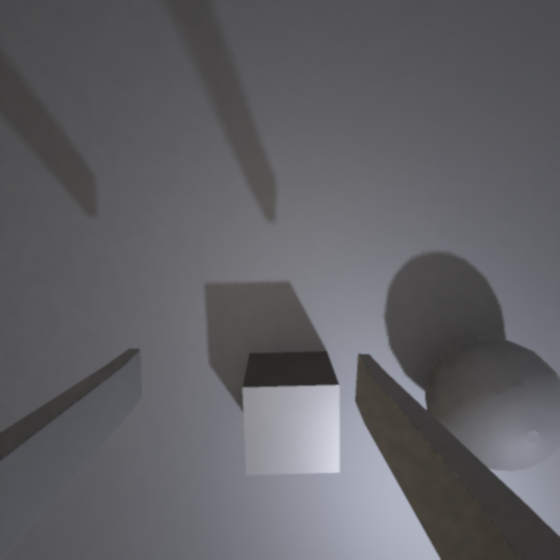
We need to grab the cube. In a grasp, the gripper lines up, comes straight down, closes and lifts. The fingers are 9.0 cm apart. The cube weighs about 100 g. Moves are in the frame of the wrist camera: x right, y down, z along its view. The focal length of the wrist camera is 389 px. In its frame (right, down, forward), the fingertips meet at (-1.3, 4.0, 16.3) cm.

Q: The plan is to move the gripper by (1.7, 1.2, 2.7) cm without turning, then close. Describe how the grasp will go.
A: The fingers miss it, and close on air.

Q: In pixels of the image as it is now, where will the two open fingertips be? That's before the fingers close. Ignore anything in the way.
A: (195, 385) and (379, 389)

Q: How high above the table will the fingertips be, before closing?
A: 5.3 cm

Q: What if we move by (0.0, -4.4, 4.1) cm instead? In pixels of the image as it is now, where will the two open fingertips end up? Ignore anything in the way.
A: (169, 270) and (341, 274)

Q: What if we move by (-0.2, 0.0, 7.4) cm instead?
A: (181, 344) and (329, 347)

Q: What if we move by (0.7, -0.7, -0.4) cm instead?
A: (154, 359) and (375, 364)

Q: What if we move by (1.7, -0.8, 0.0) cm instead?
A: (181, 353) and (395, 358)

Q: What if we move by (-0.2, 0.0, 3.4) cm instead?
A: (160, 357) and (338, 361)

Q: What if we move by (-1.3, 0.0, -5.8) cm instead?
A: (15, 425) and (350, 432)

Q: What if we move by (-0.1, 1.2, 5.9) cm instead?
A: (176, 368) and (334, 372)
